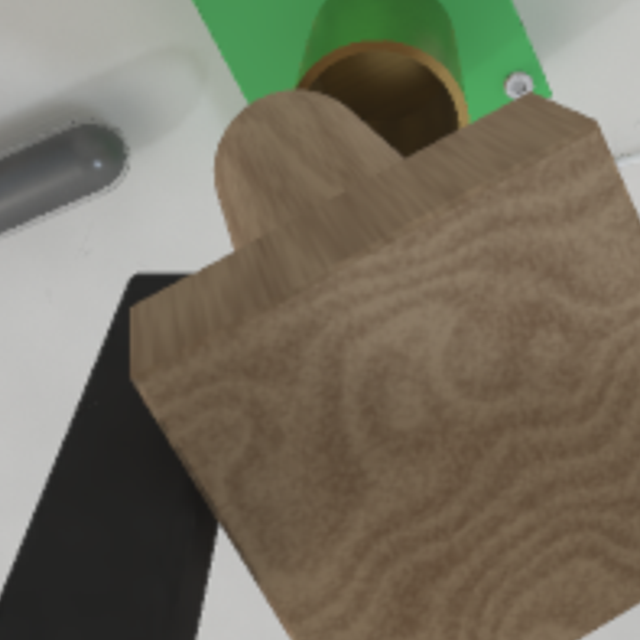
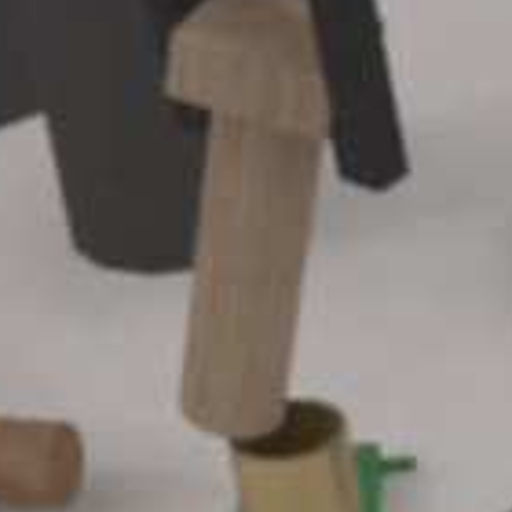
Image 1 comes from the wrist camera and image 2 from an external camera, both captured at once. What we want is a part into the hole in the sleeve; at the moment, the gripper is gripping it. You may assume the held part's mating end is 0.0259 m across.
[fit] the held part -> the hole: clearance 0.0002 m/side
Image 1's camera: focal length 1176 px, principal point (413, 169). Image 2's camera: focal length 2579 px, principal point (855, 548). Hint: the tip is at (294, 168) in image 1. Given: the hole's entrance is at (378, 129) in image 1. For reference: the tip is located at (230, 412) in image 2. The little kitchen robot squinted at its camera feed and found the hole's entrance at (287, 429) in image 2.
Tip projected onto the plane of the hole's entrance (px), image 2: (232, 423)
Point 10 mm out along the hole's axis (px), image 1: (377, 150)
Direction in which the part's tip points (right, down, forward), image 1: [-0.23, -0.20, 0.95]
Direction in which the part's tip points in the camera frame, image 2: [-0.24, 0.80, 0.55]
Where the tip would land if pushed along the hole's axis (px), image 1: (295, 161)
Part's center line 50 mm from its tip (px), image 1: (348, 253)
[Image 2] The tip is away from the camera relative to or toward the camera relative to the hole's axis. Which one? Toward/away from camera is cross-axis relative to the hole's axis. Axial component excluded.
Away
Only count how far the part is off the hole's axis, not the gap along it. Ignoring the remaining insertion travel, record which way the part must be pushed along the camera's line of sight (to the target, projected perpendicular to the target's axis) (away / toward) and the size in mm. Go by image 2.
Toward, 7 mm
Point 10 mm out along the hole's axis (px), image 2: (281, 394)
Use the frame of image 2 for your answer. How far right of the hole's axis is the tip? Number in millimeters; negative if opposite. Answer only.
-13
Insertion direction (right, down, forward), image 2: [0.02, 0.82, 0.57]
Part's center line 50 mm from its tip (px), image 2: (253, 239)
